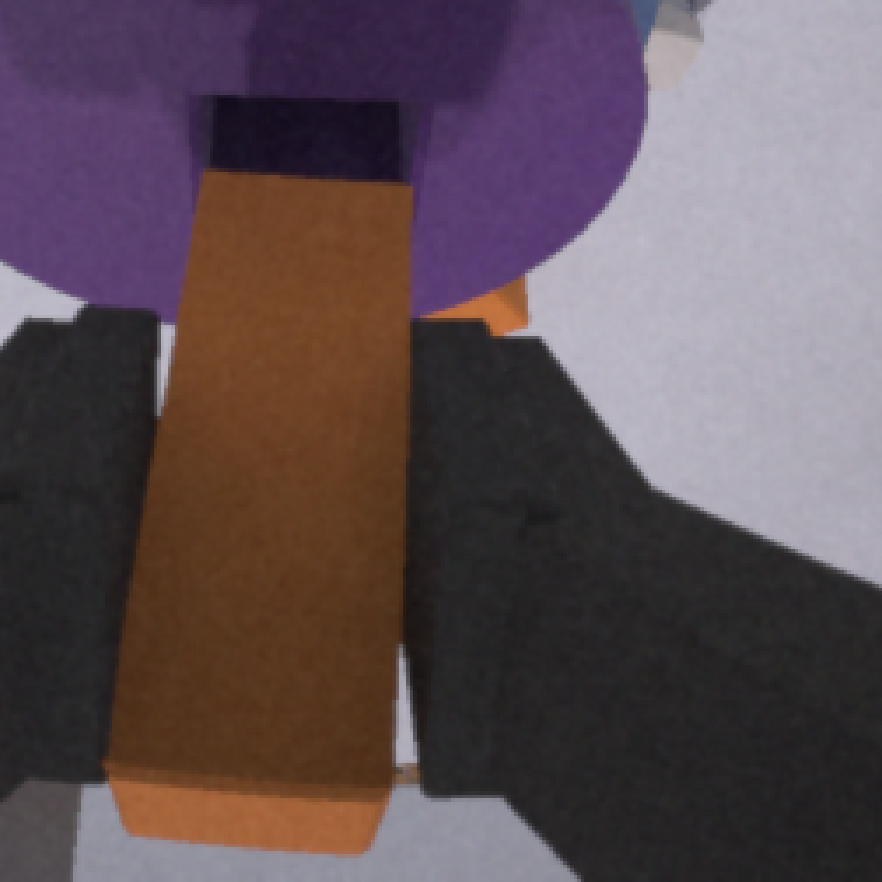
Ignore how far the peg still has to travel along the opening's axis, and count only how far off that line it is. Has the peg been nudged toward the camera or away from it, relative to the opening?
Toward it
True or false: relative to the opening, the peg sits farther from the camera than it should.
False
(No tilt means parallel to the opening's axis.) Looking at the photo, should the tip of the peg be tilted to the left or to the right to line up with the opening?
To the left.
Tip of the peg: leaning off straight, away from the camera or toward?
Away
